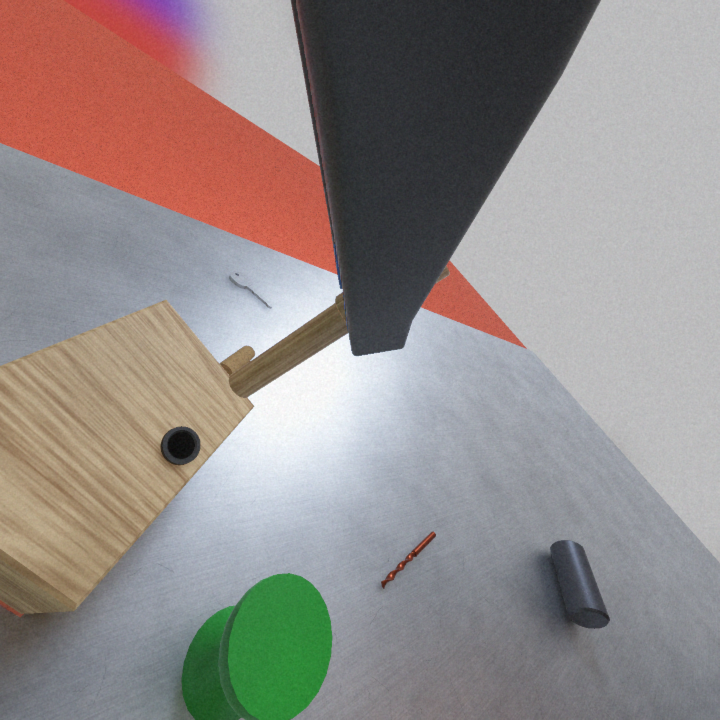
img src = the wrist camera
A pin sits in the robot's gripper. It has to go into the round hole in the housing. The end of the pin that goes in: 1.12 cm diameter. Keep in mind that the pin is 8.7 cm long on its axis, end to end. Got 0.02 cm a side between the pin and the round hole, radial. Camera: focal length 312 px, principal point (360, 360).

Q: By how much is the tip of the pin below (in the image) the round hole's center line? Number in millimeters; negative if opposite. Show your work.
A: Tip at (240, 385), round hole at (182, 444)
Gap along the axis ≈ 38.7 mm
Pushed straight in, it lands at (185, 414)
Its miss has a component of 26.2 px toward the top of the picture
Scale that way ≈ 2.28 px/mm
Offset = 26.2 / 2.28 = 11.5 mm
So: -11.5

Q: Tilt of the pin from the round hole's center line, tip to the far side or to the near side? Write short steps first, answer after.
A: If it were straight, the pin would be seen about 43° from end-on
It's seen about 51° from end-on
Its back end leans 51 - 43 = 8° to the far side, so its tip points to the near side
So: Near side

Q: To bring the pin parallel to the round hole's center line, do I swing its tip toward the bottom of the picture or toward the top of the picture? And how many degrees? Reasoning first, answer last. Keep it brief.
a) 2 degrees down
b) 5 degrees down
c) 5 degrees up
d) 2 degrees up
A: Tip at (240, 385)
50 mm back along its center line: (341, 318)
If it were straight, that would be at (340, 332)
The difference has a component of 13.7 px toward the top of the picture
At about 3.02 px/mm, that's 13.7 / 3.02 = 4.5 mm
Its back end leans asin(4.5 / 50) = 5° that way, so its tip points toward the bottom of the picture
So: c

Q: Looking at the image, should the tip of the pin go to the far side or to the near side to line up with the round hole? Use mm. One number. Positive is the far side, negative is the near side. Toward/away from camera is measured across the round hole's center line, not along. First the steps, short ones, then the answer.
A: Tip at (240, 385), round hole at (182, 444)
Gap along the axis ≈ 38.7 mm
Pushed straight in, it lands at (185, 414)
Its miss has a component of 16.3 px to the far side
Scale that way ≈ 2.24 px/mm
Offset = 16.3 / 2.24 = 7.3 mm
So: -7.3
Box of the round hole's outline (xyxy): [168, 431, 195, 458]
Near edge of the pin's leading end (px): (231, 388)
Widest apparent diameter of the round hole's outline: 27 px
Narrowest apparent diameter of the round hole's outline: 27 px
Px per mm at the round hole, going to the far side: 2.3
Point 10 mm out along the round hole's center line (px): (196, 438)
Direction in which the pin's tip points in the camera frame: [-0.81, 0.48, 0.32]
